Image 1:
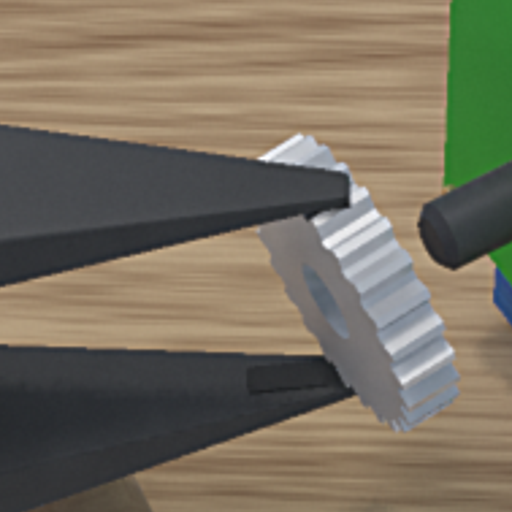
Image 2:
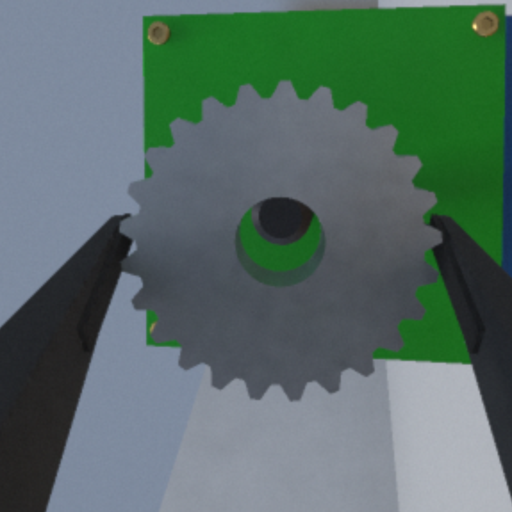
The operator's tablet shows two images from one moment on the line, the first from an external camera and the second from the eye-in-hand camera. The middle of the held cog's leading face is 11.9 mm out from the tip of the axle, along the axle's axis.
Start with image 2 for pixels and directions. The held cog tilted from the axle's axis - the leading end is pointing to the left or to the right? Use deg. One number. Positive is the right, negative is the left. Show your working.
Leading end at [280, 231]
10 mm back along its center line: [280, 240]
If it were straight, that would be at [273, 241]
The difference has a component of 6.8 px to the right
At about 5.43 px/mm, that's 6.8 / 5.43 = 1.3 mm
Its back end leans asin(1.3 / 10) = 7° that way, so its leading end points to the left
Answer: -7
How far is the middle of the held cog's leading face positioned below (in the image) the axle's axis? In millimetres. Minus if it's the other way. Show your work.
Leading end at [280, 231], axle at [280, 216]
Gap along the axis ≈ 11.9 mm
Pushed straight on, it lands at [287, 220]
Its miss has a component of 3.9 px toward the bottom of the picture
Scale that way ≈ 4.4 px/mm
Offset = 3.9 / 4.4 = 0.9 mm
Answer: 0.9
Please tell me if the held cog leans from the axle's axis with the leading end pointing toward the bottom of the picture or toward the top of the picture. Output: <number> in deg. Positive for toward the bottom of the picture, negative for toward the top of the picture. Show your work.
Leading end at [280, 231]
10 mm back along its center line: [280, 240]
If it were straight, that would be at [273, 241]
The difference has a component of 1.4 px toward the top of the picture
At about 5.42 px/mm, that's 1.4 / 5.42 = 0.3 mm
Its back end leans asin(0.3 / 10) = 2° that way, so its leading end points toward the bottom of the picture
Answer: 2
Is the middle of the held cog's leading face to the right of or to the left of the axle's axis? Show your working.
Leading end at [280, 231], axle at [280, 216]
Gap along the axis ≈ 11.9 mm
Pushed straight on, it lands at [287, 220]
Its miss has a component of 6.9 px to the right
Scale that way ≈ 4.41 px/mm
Offset = 6.9 / 4.41 = 1.6 mm
Answer: right
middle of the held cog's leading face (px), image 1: [375, 270]
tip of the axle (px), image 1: [431, 241]
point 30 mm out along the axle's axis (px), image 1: [295, 309]
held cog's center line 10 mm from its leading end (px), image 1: [331, 297]
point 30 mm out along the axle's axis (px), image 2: [257, 246]
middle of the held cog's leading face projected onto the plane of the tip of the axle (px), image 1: [428, 243]
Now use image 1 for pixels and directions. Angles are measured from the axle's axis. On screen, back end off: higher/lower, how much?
Lower, 5°
